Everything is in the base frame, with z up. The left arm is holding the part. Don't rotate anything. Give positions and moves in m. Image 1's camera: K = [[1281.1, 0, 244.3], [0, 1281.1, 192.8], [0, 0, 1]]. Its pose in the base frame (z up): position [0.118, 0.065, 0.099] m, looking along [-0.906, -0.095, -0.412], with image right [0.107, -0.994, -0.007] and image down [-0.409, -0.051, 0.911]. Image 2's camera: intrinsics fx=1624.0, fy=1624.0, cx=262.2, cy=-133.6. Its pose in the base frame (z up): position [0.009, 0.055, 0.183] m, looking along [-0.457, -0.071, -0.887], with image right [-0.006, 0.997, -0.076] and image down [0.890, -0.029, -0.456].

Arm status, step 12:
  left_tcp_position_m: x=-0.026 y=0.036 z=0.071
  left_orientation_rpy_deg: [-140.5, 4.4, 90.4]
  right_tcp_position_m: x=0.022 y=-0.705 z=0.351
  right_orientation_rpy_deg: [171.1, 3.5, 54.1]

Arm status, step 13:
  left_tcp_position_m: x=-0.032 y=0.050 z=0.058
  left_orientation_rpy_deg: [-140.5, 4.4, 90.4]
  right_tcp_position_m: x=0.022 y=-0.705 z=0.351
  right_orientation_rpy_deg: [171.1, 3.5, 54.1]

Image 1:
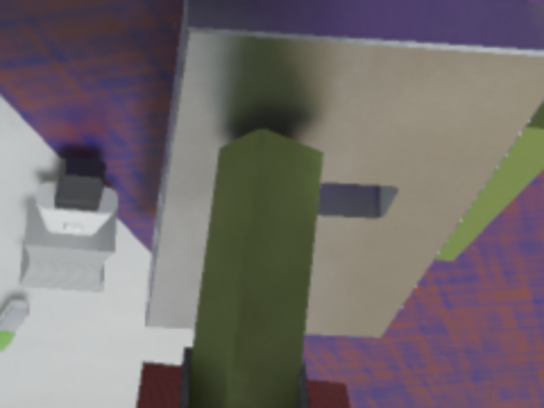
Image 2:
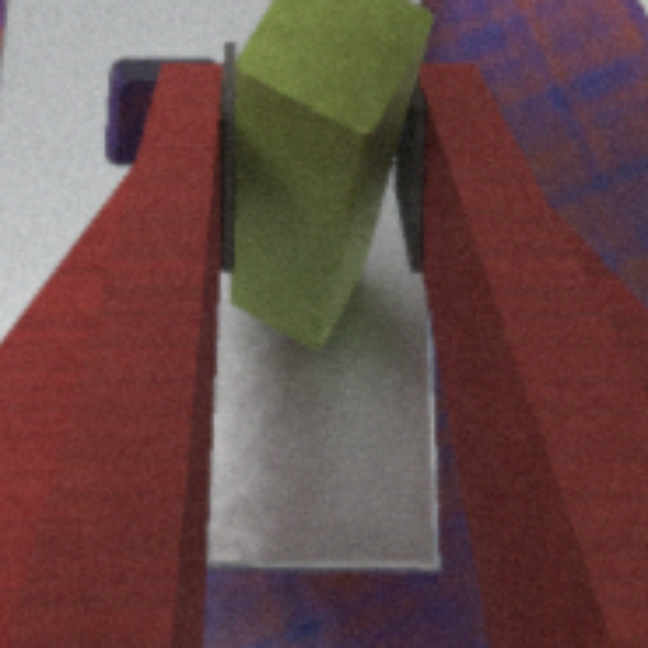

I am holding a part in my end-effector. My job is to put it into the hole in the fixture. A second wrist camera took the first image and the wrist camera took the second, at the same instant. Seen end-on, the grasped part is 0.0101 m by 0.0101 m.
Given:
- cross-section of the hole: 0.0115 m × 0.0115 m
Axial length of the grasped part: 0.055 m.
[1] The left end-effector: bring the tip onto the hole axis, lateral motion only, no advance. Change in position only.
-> x=-0.018 y=-0.014 z=0.000
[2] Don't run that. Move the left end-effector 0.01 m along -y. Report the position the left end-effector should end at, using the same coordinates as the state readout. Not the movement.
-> x=-0.032 y=0.040 z=0.058
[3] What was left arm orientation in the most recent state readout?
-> [-140.5, 4.4, 90.4]
